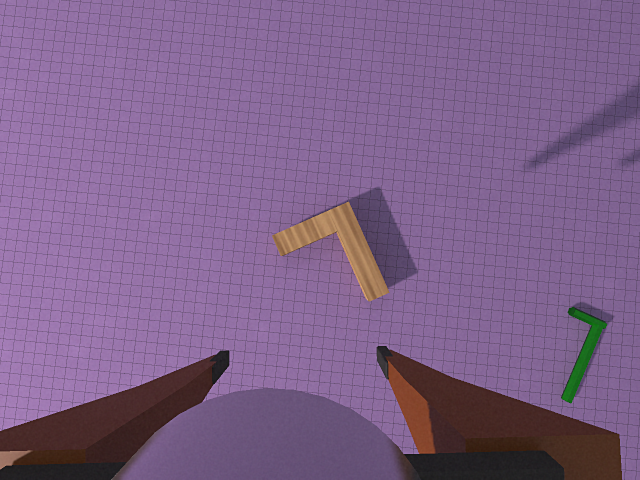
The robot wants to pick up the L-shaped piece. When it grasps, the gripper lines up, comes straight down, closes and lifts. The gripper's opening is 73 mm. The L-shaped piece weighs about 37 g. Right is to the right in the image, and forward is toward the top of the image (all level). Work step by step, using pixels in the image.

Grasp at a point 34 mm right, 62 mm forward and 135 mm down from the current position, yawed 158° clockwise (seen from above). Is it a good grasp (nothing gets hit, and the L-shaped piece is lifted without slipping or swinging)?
Open fingertips: [311, 255] and [383, 224]
Their height above the table: 12 mm
Way in: clear.
The fingers overlap it by 8 mm from their tips.
Width at the pads: 20 mm
Once gripped, the pads press on it head-on.
Weight: about 37 g
Center of mass: [337, 244], 14 mm horizontally from the middle of where it's gripped
The pads can hold that.
Answer: Yes.
